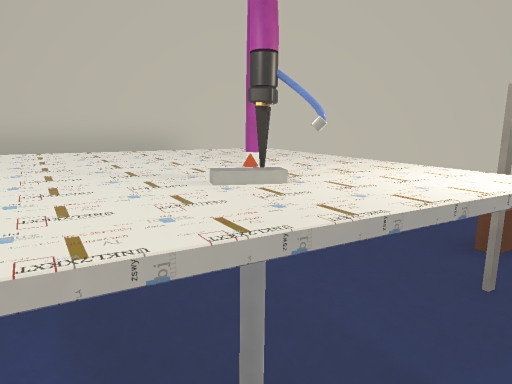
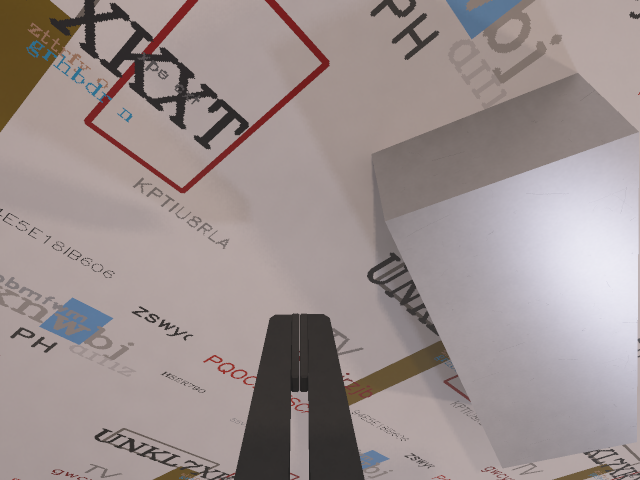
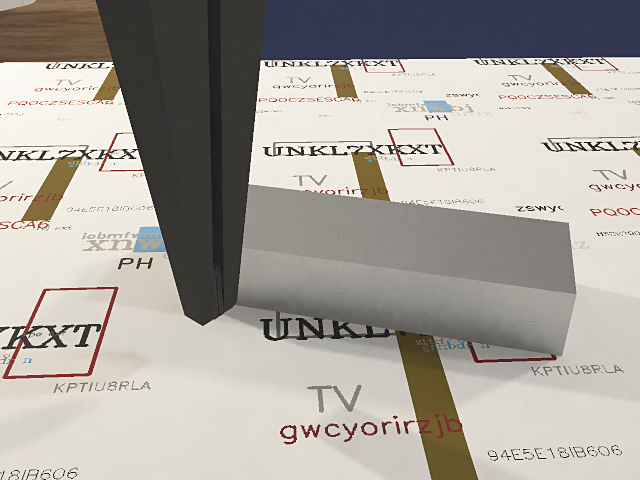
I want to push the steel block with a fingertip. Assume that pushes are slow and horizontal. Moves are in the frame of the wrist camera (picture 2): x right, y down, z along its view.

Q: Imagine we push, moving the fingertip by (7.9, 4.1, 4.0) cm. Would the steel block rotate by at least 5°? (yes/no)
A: yes

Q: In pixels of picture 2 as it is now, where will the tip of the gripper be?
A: (524, 415)

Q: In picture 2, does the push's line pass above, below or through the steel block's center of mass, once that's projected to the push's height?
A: Below it
